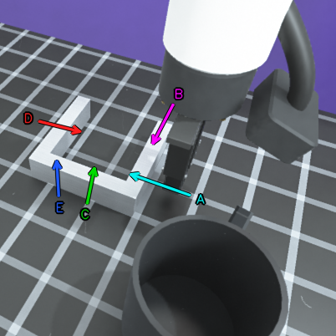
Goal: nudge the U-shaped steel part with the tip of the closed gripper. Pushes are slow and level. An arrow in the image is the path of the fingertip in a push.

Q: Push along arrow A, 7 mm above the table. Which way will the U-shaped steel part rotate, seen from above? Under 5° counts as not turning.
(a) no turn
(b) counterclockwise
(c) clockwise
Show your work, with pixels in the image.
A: The push goes from [189, 195] to [131, 174].
In the image, it goes mostly left.
The center of mass is at [97, 158].
The push's line passes through the center of mass.
Pushing left, through the center of mass, slides it with almost no turn.
Answer: a
